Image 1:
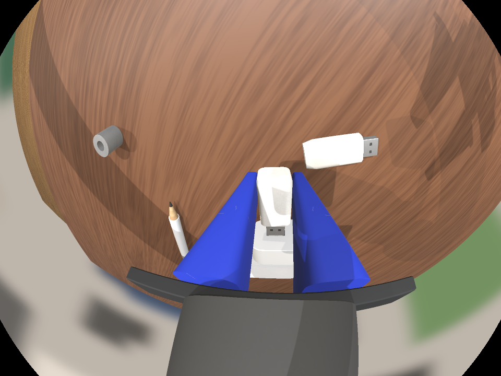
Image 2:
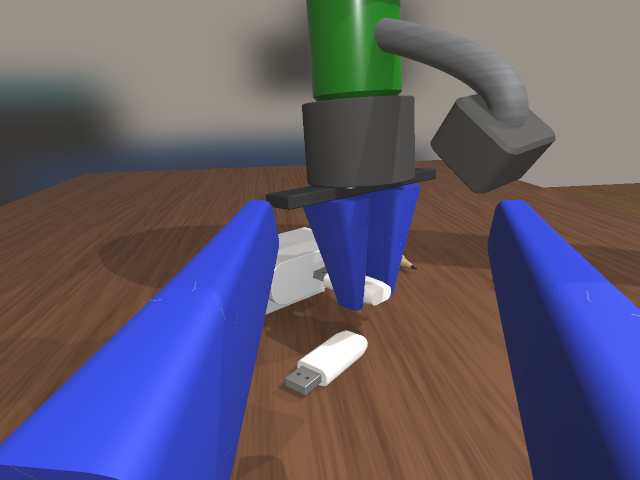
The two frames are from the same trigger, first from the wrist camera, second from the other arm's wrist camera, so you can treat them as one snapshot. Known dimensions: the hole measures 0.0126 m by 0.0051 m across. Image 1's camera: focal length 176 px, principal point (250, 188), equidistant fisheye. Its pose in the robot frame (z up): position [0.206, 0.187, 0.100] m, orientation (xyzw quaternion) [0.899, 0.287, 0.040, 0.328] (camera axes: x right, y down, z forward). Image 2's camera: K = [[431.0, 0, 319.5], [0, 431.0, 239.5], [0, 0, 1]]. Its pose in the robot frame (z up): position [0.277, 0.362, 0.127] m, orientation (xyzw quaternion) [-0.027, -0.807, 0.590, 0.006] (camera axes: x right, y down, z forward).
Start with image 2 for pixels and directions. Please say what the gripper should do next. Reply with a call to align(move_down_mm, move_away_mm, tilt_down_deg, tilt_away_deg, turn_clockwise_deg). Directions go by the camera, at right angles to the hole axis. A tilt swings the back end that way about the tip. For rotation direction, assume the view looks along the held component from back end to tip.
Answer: align(0.0, 0.0, 0, 0, 0)
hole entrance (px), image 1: (275, 232)
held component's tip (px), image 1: (275, 232)
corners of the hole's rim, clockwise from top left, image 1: (266, 229), (284, 229), (285, 235), (266, 235)
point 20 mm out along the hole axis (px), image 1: (275, 212)
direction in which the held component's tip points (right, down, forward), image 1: [0.11, 0.79, 0.60]
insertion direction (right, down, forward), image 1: [0.11, 0.79, 0.60]
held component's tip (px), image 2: (320, 272)
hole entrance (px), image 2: (320, 272)
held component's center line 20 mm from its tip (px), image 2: (343, 280)
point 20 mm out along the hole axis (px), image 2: (343, 280)
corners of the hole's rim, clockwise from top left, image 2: (312, 270), (327, 265), (328, 273), (313, 278)
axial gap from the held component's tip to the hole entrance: 0.02 cm
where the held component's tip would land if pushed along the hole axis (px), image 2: (320, 272)
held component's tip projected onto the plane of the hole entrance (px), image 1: (275, 232)
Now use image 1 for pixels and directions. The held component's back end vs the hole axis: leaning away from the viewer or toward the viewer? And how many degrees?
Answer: 0.0°
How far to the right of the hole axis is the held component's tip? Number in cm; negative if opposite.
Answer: 0.00
